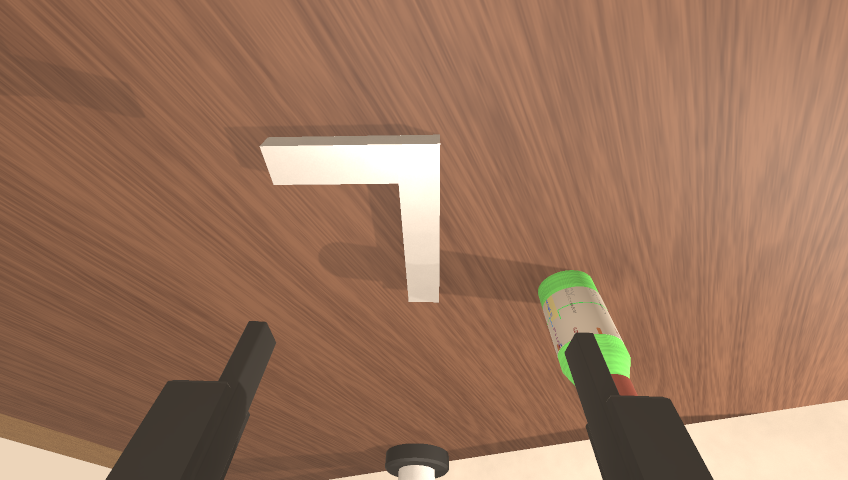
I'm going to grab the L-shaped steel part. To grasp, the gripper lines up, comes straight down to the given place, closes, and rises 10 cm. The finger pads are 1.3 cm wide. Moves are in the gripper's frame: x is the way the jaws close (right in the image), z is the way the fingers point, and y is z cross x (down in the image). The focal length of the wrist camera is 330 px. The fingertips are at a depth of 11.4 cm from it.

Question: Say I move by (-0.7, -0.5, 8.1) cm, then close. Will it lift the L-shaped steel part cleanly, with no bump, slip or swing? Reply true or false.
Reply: false

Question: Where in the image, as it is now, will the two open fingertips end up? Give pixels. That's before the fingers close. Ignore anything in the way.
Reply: (314, 193) and (510, 200)
